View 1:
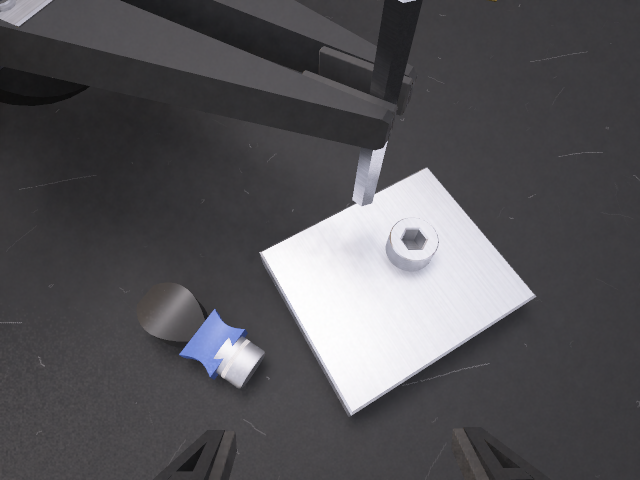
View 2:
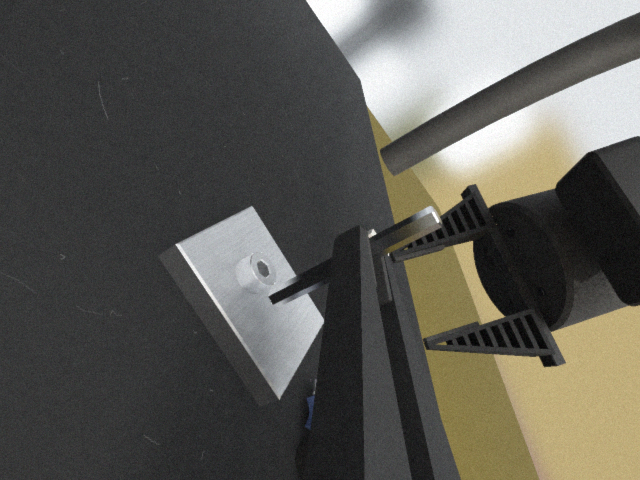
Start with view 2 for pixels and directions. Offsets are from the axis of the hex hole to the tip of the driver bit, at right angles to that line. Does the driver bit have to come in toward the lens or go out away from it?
out
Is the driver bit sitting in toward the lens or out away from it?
in
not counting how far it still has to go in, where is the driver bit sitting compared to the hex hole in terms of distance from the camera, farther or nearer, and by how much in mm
nearer, 16.7 mm
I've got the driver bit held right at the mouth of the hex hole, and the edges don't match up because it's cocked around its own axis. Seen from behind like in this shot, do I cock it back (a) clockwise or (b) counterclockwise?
a
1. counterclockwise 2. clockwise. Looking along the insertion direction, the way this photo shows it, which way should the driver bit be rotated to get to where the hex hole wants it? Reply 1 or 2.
2
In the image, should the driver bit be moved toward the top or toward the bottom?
Top
